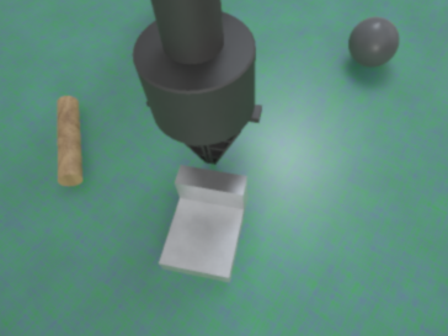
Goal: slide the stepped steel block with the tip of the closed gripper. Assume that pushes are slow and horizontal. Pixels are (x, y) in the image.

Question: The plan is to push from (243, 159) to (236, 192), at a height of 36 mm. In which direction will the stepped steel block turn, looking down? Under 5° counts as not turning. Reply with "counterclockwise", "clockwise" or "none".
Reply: clockwise

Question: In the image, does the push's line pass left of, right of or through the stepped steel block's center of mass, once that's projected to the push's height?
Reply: Right of it

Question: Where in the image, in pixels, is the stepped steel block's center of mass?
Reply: (208, 216)

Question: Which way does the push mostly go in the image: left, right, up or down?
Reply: down
